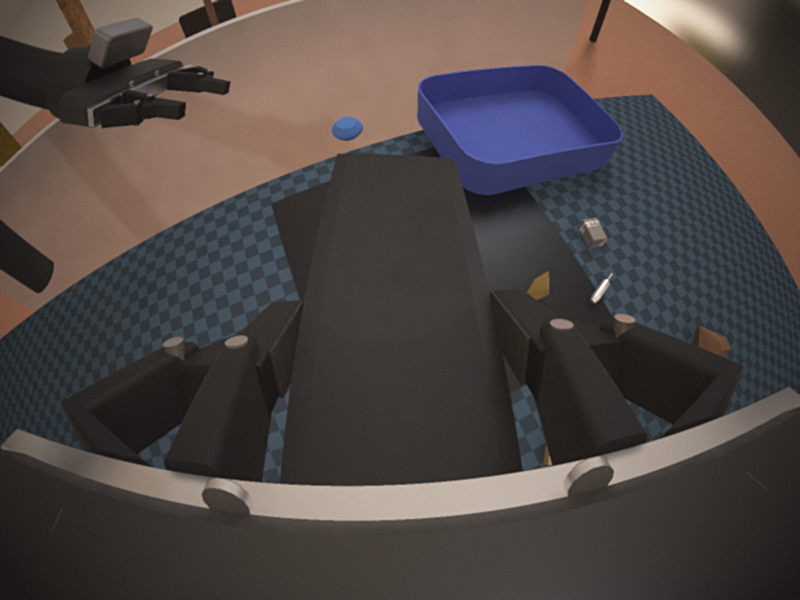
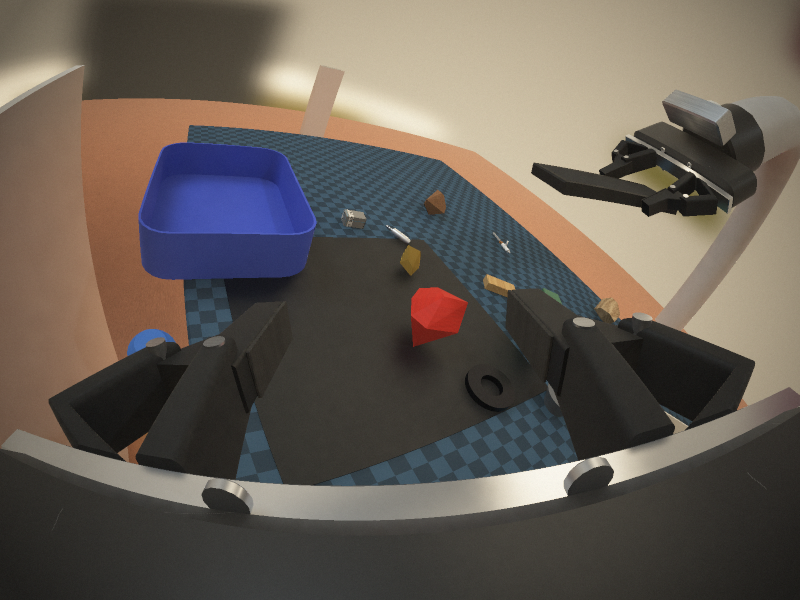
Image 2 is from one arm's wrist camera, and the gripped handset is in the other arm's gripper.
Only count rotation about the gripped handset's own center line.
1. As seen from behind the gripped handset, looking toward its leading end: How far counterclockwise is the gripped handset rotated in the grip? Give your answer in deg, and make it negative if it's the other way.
-5
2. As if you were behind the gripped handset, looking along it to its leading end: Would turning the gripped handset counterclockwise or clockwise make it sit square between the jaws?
counterclockwise
